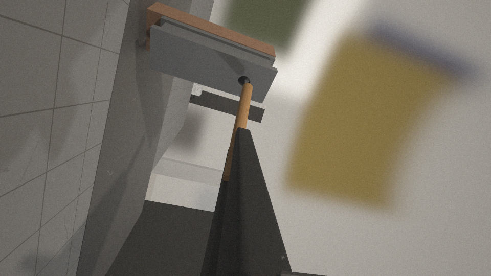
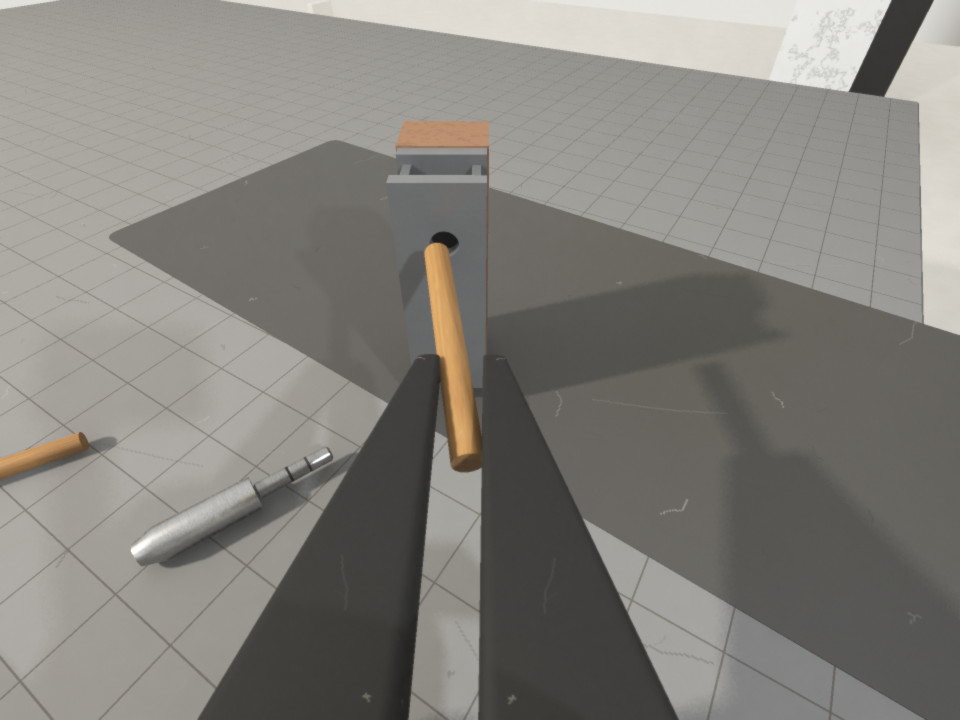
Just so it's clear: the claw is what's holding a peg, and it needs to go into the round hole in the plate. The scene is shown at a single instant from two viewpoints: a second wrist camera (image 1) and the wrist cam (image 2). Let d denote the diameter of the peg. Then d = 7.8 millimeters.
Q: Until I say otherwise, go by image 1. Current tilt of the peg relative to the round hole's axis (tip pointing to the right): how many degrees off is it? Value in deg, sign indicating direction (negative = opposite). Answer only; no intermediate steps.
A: 6

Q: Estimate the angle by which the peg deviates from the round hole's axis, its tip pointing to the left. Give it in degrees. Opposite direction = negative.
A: -6
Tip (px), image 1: (247, 87)
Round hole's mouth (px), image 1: (243, 81)

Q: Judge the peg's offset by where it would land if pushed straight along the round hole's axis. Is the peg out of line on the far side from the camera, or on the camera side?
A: On the camera side, 0.8 mm.

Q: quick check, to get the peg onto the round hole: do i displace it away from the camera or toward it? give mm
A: away from the camera, 0.8 mm
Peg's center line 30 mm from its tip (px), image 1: (242, 115)
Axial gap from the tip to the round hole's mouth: 9.5 mm
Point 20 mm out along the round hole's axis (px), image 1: (243, 95)
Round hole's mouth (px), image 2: (444, 244)

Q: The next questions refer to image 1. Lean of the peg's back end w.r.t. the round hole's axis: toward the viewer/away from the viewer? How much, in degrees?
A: Away, 8°

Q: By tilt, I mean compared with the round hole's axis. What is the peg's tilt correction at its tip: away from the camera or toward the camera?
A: The tip needs 8° away from the camera.
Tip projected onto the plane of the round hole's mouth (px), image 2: (438, 237)
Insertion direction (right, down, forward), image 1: [0.02, -0.70, 0.72]
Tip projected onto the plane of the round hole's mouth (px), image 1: (247, 81)

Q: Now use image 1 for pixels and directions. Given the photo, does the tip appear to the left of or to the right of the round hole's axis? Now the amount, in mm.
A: Right, 3.1 mm
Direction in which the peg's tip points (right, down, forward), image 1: [0.12, -0.78, 0.61]
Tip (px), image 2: (436, 253)
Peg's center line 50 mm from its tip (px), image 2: (454, 370)

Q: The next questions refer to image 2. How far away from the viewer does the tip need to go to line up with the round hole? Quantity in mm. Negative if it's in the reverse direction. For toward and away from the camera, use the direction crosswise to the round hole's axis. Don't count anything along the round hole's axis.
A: 2.3

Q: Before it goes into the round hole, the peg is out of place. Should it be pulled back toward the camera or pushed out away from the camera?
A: Pushed out
